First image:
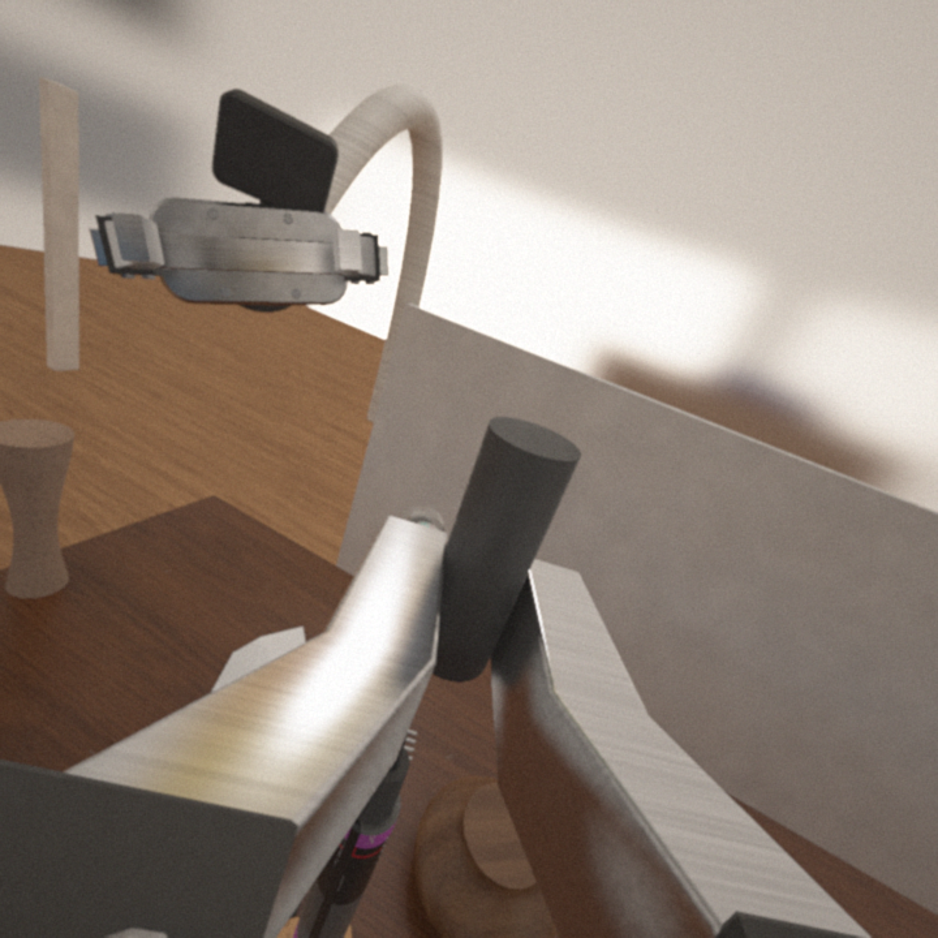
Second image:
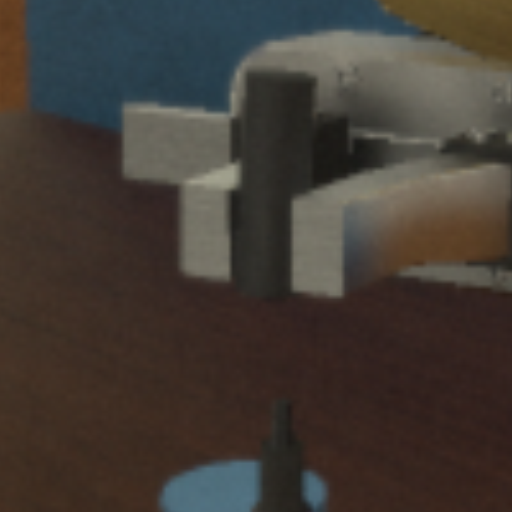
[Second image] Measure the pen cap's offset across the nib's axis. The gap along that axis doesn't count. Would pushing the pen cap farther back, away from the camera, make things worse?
Yes
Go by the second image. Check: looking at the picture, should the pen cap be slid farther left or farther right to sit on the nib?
Farther right
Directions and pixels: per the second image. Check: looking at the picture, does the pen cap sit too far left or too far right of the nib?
Too far left
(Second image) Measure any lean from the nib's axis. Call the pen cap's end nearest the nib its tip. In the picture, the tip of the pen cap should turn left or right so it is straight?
right
